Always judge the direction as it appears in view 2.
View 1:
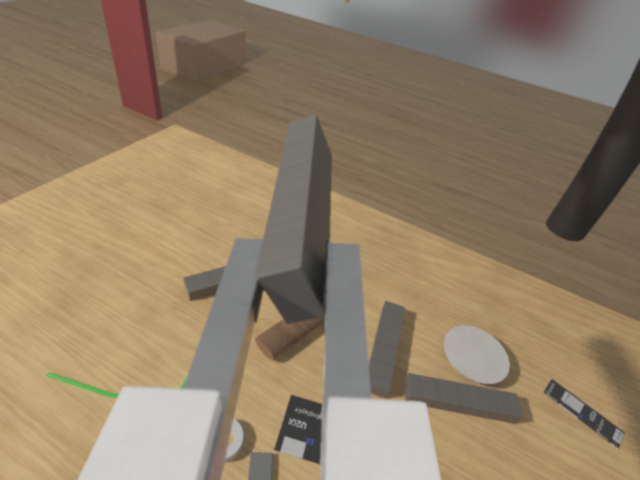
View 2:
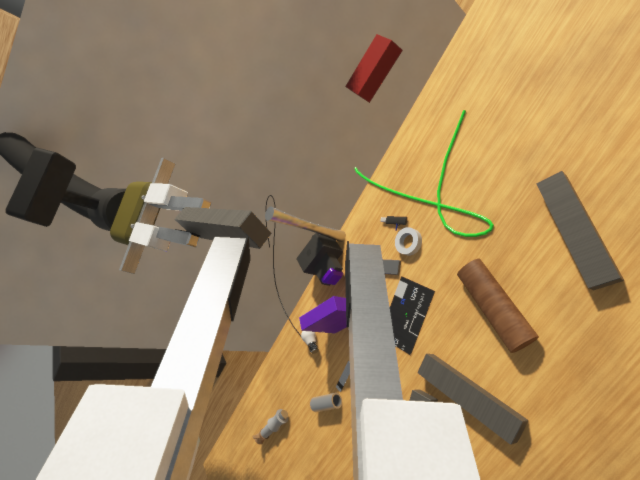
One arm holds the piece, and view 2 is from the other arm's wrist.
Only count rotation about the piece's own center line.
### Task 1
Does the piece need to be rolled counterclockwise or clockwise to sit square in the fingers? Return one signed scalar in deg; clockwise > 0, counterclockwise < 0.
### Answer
-22
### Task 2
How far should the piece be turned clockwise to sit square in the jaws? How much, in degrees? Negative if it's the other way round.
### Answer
-22
